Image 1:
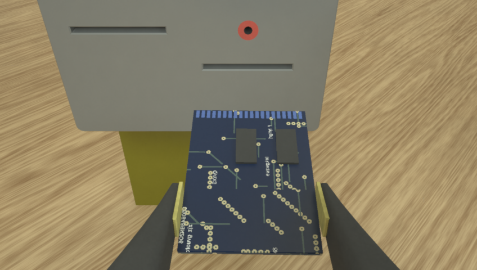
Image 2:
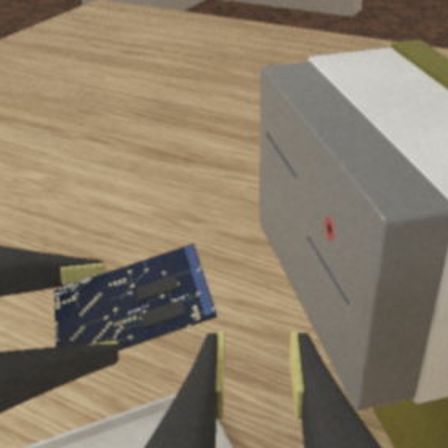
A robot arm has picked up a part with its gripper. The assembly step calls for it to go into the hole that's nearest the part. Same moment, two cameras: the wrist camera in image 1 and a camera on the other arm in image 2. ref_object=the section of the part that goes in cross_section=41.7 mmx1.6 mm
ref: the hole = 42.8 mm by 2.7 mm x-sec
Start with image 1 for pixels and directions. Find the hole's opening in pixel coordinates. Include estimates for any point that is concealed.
[247, 67]
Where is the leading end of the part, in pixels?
[249, 111]
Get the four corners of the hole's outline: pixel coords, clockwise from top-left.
[202, 64], [292, 64], [292, 69], [202, 69]
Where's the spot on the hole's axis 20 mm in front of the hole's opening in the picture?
[248, 89]
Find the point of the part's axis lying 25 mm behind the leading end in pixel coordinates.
[249, 165]
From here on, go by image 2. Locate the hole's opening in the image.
[326, 269]
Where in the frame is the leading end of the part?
[205, 277]
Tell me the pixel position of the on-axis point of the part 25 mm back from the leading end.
[138, 300]
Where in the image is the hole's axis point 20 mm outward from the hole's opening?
[275, 278]
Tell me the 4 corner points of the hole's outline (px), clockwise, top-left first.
[307, 235], [348, 302], [347, 308], [307, 240]
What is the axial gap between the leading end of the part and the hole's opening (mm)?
46.5
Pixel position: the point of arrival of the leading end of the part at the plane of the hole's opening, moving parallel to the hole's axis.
[327, 255]
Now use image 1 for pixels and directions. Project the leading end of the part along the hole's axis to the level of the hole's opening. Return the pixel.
[247, 55]
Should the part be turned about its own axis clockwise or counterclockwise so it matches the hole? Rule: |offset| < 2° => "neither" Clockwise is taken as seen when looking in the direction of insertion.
neither
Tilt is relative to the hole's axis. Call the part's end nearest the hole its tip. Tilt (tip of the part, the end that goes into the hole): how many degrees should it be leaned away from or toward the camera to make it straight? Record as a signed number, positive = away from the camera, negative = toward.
12°
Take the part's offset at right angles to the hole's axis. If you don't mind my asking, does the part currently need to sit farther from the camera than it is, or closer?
farther
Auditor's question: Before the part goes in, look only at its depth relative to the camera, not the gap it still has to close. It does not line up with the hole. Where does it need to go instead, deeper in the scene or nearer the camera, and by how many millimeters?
Deeper in the scene, 6.2 mm
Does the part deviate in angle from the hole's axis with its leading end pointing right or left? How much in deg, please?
1° right
